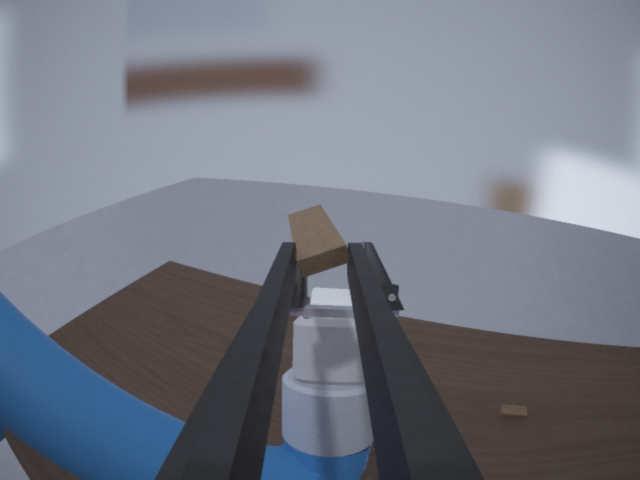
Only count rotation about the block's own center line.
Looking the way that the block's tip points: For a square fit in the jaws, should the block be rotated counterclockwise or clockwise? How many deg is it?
clockwise, 17 deg

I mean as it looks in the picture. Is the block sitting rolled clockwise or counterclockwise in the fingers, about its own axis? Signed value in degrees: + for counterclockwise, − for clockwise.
17

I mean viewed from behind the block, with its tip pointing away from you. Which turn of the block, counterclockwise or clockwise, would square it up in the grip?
clockwise

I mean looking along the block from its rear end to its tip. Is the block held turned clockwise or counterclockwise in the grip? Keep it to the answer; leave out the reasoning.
counterclockwise
